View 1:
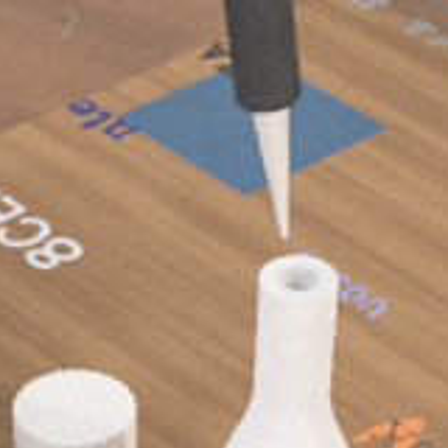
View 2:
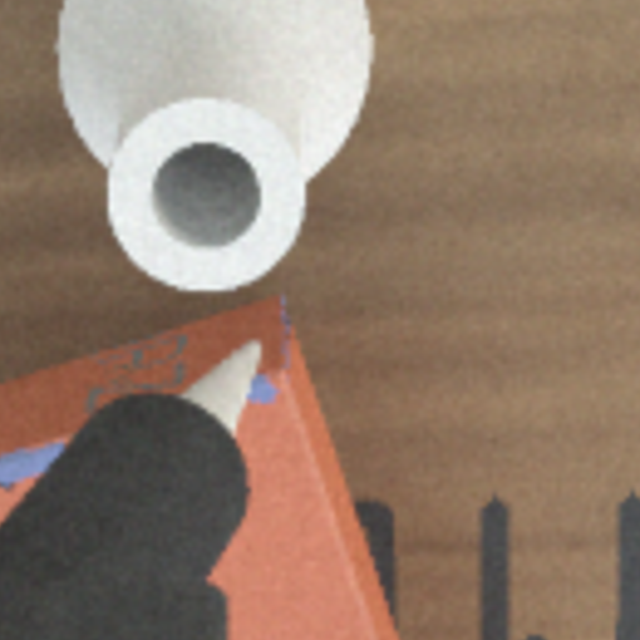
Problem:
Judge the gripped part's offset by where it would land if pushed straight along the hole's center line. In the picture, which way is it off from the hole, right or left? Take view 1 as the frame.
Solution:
left

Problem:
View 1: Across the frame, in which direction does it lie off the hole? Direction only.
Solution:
left

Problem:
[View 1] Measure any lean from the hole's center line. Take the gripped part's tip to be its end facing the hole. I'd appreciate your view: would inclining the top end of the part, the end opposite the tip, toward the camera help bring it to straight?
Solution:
Yes

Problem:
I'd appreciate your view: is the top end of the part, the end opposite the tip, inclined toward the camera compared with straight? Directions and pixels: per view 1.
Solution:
No

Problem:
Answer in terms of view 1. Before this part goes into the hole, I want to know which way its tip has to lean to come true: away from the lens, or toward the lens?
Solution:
Away from the lens

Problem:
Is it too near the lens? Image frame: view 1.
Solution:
Yes

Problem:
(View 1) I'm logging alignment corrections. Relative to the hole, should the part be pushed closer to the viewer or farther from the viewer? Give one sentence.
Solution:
It should be pushed farther from the viewer.

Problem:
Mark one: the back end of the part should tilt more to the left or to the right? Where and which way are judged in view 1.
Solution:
right
